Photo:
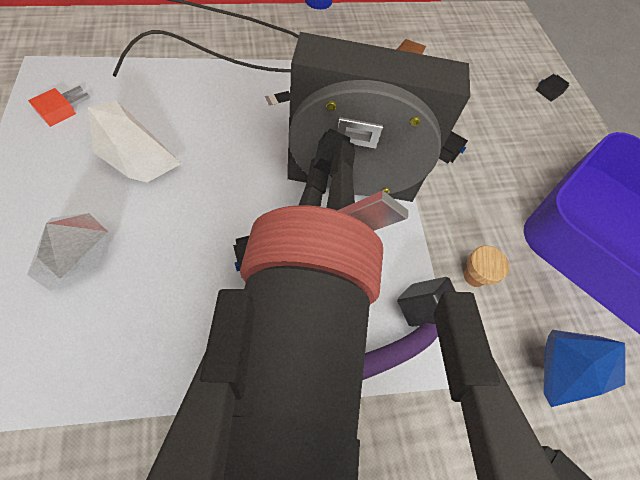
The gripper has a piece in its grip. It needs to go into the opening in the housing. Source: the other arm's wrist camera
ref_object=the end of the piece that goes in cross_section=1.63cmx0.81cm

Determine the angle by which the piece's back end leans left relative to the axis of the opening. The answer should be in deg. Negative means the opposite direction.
0
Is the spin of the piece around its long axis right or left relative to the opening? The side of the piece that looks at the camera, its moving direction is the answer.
Right
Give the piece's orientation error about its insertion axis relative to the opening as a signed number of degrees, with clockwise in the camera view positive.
19°
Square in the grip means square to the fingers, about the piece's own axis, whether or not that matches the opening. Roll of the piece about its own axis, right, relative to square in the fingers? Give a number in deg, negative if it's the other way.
-18
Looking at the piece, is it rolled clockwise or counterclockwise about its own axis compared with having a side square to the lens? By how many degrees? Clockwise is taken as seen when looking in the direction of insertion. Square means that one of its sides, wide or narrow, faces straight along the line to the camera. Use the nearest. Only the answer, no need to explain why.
Clockwise, 20 degrees
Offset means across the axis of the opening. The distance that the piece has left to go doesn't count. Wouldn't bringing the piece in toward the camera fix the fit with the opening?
Yes
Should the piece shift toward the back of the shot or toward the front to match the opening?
Toward the front
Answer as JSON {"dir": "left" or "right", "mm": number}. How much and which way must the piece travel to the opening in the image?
{"dir": "right", "mm": 13.9}
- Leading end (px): (337, 136)
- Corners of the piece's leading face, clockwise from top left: (330, 128), (349, 137), (344, 143), (325, 135)
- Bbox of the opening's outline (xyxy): [344, 127, 372, 142]
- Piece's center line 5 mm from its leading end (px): (336, 141)
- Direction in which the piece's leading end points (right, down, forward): [0.15, -0.87, 0.47]
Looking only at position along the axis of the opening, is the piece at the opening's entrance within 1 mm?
Yes
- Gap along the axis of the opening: 0.1 mm
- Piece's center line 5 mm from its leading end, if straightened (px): (336, 141)
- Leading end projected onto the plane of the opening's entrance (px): (337, 136)
